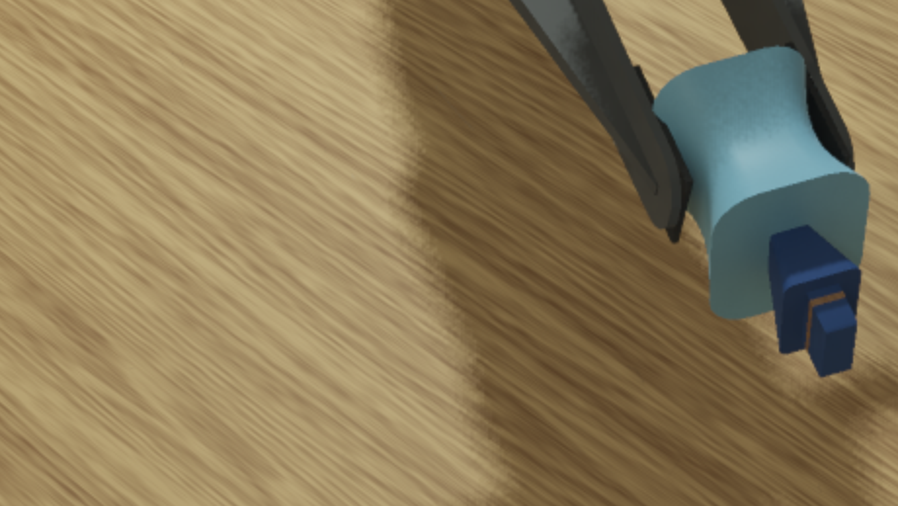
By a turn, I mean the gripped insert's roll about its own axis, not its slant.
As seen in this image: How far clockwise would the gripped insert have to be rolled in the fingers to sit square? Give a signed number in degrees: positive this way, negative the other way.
9

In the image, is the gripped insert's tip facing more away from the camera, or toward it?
toward
